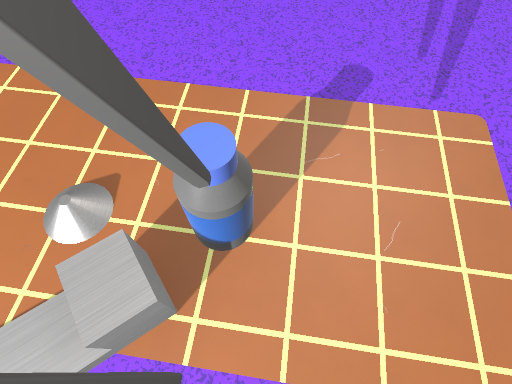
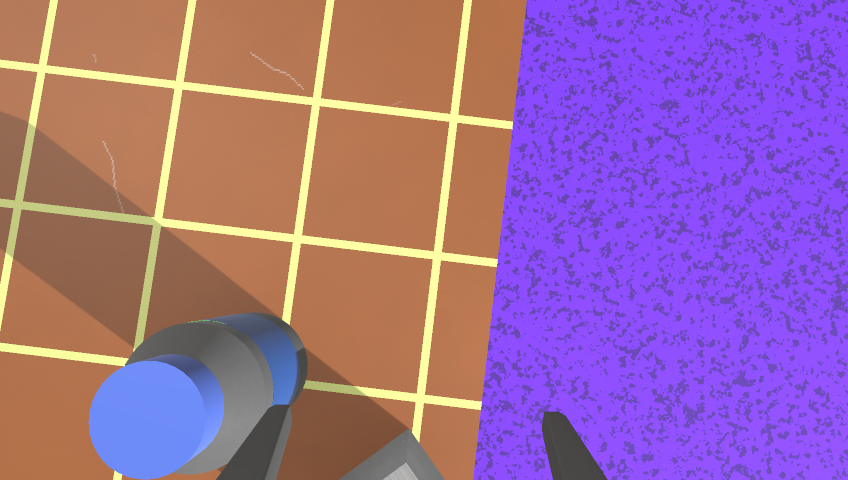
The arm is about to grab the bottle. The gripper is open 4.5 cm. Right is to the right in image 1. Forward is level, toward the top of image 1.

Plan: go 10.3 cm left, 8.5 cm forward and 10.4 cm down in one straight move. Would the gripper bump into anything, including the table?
No.
